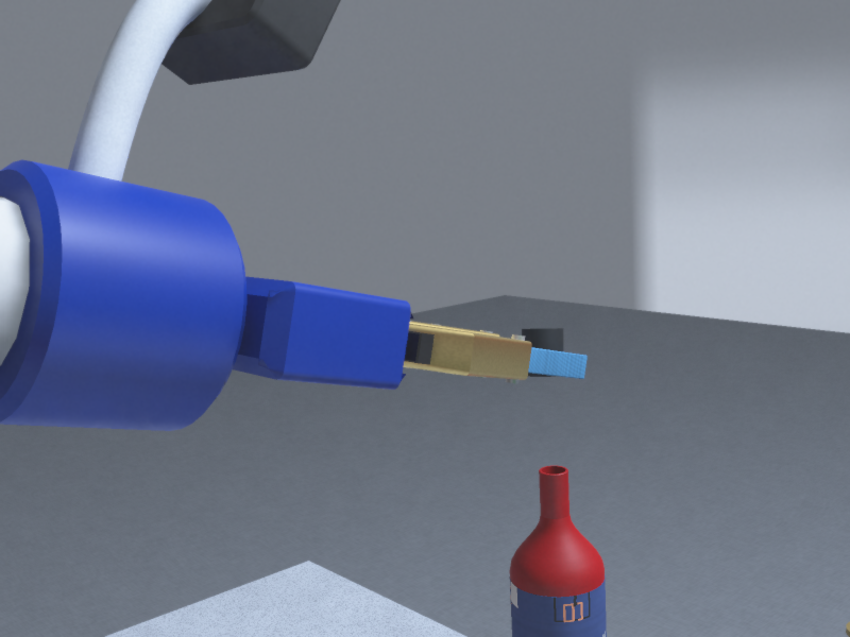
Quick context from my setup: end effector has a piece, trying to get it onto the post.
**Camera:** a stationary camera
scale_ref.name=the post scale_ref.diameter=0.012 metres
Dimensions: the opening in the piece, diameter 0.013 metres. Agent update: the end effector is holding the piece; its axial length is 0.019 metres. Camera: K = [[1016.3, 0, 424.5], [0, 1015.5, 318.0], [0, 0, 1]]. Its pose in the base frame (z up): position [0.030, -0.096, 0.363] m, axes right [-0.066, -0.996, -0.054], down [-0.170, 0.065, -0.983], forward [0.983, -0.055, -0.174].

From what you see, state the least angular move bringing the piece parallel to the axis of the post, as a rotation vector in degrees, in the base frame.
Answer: [-3, -10, 0]
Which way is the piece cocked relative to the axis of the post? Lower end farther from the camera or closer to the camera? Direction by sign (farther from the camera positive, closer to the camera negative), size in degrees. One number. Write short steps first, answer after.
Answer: If it were straight, the piece would be seen about 77° from end-on
It's seen about 87° from end-on
Its rear end leans 87 - 77 = 10° farther from the camera, so its lower end points closer to the camera
Answer: -10
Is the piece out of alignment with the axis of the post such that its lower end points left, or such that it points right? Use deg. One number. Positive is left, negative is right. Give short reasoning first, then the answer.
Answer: Lower end at [543, 375]
10 mm back along its center line: [542, 350]
If it were straight, that would be at [542, 350]
The difference has a component of 0.5 px right
At about 2.56 px/mm, that's 0.5 / 2.56 = 0.2 mm
Its rear end leans asin(0.2 / 10) = 1° that way, so its lower end points left
Answer: 1
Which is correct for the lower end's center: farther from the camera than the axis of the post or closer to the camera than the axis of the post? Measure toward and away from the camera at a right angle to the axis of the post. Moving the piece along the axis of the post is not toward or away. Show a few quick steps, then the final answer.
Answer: Lower end at [543, 375], post at [553, 470]
Gap along the axis ≈ 42.5 mm
Pushed straight on, it lands at [546, 478]
Its miss has a component of 8.4 px closer to the camera
Scale that way ≈ 0.81 px/mm
Offset = 8.4 / 0.81 = 10.4 mm
Answer: closer
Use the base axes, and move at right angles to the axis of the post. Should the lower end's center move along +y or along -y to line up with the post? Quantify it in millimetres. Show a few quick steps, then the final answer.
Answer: Move right ≈ 2.9 mm, along [-0.17, -0.98, 0.00]
Move farther from the camera ≈ 10.5 mm, along [0.98, -0.17, 0.00]
y: 2.9 × -0.98 + 10.5 × -0.17 = -4.6 mm
Answer: -y, 4.6 mm
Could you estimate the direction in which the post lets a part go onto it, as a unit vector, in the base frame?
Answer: [0.00, 0.00, -1.00]
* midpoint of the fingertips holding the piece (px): [556, 362]
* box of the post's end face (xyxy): [538, 465, 568, 474]
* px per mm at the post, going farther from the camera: 0.8
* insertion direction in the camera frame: [0.05, 0.98, 0.17]
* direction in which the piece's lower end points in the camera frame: [0.01, 1.00, -0.01]
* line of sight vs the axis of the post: 71°
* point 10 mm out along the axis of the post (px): [552, 446]
